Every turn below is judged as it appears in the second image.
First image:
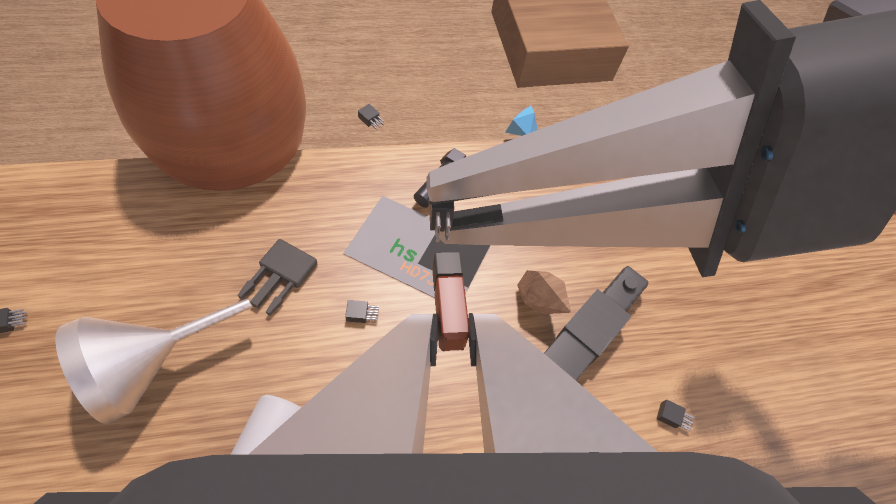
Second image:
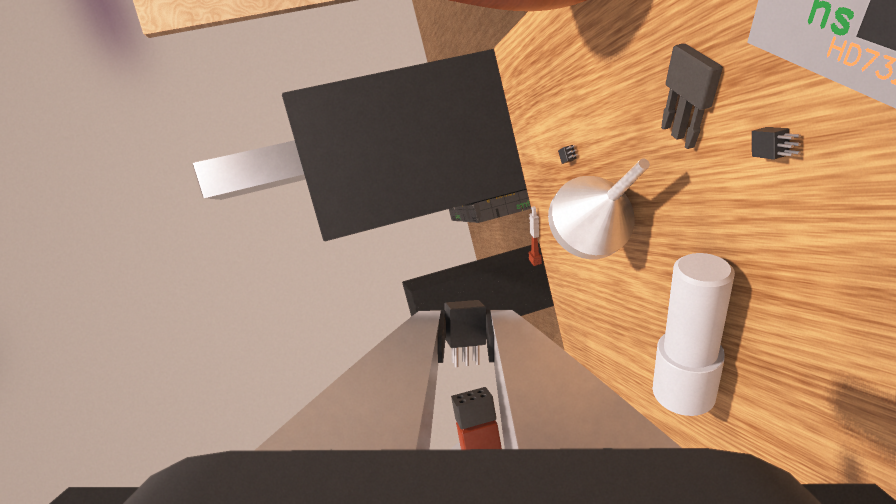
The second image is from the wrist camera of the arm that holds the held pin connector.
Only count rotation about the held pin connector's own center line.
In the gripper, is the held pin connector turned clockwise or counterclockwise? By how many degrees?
14 degrees counterclockwise
